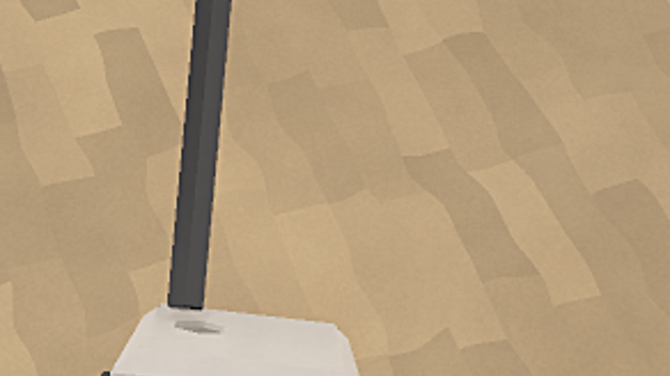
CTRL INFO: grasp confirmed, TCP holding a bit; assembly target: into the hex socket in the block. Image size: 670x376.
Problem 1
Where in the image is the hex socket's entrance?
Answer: (200, 327)
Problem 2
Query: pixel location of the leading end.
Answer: (185, 309)
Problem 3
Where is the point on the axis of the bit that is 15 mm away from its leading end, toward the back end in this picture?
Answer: (199, 159)
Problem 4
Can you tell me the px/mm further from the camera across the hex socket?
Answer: 2.2
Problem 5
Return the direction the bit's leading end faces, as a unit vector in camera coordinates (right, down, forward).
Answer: [-0.09, 0.99, -0.05]
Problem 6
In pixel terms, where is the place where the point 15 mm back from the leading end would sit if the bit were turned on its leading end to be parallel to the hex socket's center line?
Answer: (201, 156)
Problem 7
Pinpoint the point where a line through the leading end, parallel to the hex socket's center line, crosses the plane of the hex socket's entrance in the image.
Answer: (184, 321)
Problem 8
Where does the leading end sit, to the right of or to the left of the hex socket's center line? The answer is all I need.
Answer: Left
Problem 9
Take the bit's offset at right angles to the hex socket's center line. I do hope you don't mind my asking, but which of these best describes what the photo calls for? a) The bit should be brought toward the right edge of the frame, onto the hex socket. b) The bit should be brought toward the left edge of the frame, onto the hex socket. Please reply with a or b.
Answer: a
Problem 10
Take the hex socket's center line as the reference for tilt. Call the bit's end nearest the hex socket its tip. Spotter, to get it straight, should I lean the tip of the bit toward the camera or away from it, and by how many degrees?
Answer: Away from the camera, 15°
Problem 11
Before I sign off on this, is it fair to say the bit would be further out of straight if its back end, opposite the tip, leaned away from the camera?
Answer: Yes
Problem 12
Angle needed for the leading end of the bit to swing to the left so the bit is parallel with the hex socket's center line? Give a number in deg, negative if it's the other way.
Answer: 1
